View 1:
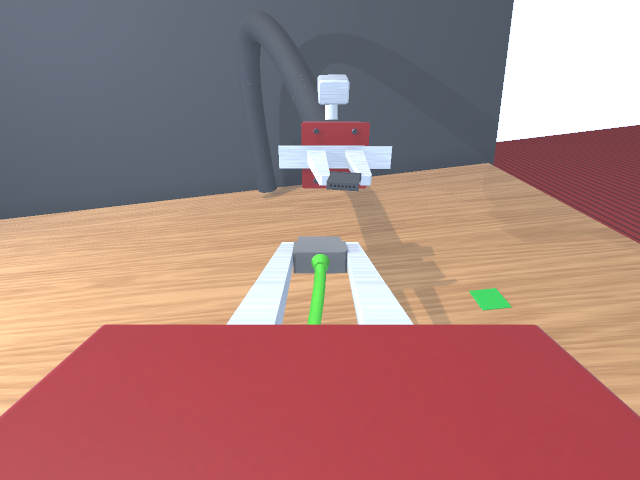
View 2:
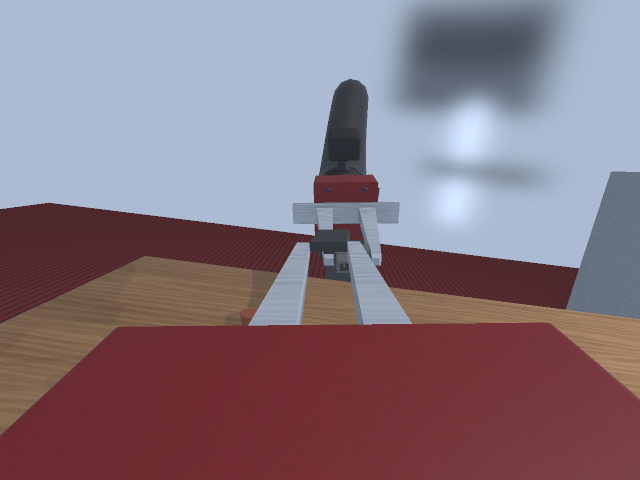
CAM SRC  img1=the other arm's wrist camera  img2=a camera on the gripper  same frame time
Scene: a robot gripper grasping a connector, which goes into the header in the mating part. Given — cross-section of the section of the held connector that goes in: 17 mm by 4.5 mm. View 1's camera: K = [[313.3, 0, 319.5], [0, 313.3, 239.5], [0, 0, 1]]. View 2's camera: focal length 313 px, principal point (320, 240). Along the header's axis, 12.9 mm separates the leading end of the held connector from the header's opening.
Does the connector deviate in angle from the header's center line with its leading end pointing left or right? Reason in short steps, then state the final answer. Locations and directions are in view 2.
Leading end at (334, 233)
20 mm back along its center line: (329, 244)
If it were straight, that would be at (336, 247)
The difference has a component of 6.0 px left
At about 2.01 px/mm, that's 6.0 / 2.01 = 3.0 mm
Its rear end leans asin(3.0 / 20) = 9° that way, so its leading end points right
Answer: Right
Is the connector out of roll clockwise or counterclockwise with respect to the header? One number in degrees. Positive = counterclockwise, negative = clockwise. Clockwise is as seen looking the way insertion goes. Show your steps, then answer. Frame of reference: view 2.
Across its leading end, its midline runs from (319, 233) to (349, 233)
Matched to the header, that would run from (319, 232) to (349, 233)
So it's rolled about 2° counterclockwise
Answer: 2
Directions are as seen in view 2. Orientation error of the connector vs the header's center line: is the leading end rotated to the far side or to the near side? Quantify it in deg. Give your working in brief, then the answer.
Leading end at (334, 233)
20 mm back along its center line: (329, 244)
If it were straight, that would be at (336, 247)
The difference has a component of 4.0 px to the near side
At about 1.85 px/mm, that's 4.0 / 1.85 = 2.2 mm
Its rear end leans asin(2.2 / 20) = 6° that way, so its leading end points to the far side
Answer: 6° to the far side
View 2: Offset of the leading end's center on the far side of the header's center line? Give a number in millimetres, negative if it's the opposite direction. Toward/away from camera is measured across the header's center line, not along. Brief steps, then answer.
View 2: leading end at (334, 233), header at (354, 266)
View 1: leading end at (342, 186), header at (319, 244)
Let g be the gap along the axis, d the offset away from view 2's camera, and s the offset to the right in view 2
s ≈ -8.0 mm
In view 2 it looks -20.5 mm out along the axis: 0.46 g + 0.89 d + 0.04 s = -20.5
In view 1 it looks 29.5 mm out along the axis: 0.34 g - 0.92 d + 0.21 s = 29.5
Solving: g = 12.7 mm, d = -29.2 mm
Answer: -29.2
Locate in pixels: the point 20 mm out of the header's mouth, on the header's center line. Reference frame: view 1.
(318, 232)
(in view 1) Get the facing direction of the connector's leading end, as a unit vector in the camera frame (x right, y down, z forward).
[-0.14, 0.40, -0.91]
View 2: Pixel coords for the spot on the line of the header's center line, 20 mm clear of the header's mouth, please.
(357, 282)
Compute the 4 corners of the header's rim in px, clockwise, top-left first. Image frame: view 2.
(339, 263), (368, 262), (368, 270), (339, 270)
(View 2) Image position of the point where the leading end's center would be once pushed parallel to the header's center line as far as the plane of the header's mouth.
(333, 225)
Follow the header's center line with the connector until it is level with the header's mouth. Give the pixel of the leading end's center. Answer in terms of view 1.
(344, 190)
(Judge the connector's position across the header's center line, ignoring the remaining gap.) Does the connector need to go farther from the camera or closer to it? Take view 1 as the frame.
Farther from the camera, by 23.9 mm.
